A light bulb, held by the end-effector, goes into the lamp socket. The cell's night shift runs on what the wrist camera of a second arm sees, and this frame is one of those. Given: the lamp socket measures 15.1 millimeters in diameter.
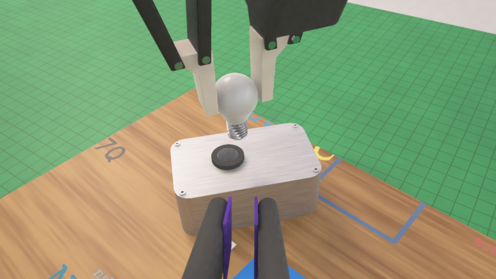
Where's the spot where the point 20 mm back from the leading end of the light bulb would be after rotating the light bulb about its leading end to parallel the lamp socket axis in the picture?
(236, 110)
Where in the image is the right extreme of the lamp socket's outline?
(238, 153)
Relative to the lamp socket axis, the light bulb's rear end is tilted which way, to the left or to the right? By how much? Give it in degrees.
0°
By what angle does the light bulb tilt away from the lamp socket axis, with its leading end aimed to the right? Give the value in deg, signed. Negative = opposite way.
0
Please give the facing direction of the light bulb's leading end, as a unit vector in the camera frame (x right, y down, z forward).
[0.04, 0.75, 0.66]
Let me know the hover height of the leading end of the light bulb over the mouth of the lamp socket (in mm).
22 mm
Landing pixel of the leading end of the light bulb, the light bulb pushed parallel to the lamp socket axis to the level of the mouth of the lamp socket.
(239, 157)
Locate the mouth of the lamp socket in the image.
(227, 154)
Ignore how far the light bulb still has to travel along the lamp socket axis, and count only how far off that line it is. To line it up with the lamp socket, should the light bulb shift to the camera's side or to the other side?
the other side
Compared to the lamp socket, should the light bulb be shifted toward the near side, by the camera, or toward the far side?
Toward the far side, 4 mm.
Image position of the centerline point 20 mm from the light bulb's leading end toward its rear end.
(236, 110)
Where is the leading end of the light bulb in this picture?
(237, 134)
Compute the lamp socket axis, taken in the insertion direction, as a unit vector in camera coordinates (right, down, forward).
[0.03, 0.76, 0.65]
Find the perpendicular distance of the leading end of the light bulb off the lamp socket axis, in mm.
9 mm
